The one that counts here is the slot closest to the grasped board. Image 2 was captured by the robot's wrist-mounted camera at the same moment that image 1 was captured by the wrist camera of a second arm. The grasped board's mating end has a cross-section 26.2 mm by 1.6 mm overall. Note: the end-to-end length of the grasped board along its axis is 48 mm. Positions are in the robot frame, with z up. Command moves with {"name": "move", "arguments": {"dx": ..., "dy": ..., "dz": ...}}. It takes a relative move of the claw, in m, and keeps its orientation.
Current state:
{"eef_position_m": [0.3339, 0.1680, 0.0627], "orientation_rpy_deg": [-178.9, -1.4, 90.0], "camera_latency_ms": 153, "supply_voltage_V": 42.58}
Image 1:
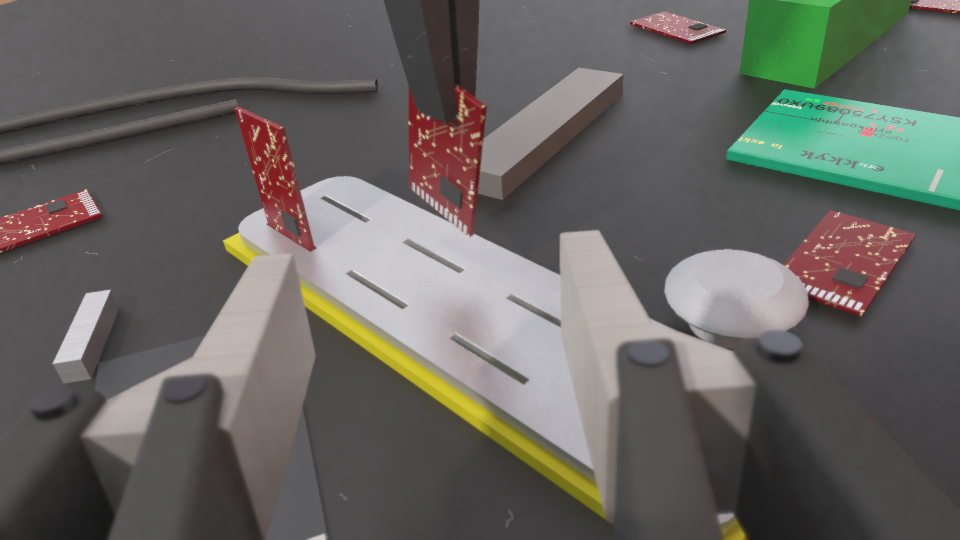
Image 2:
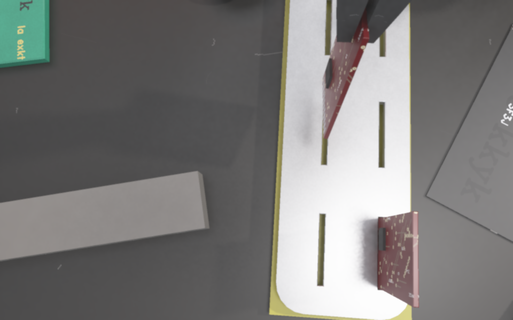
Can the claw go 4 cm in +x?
{"name": "move", "arguments": {"dx": 0.0400, "dy": 0.0000, "dz": 0.0000}}
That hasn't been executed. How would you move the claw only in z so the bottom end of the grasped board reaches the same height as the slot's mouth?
{"name": "move", "arguments": {"dx": 0.0000, "dy": 0.0000, "dz": -0.0166}}
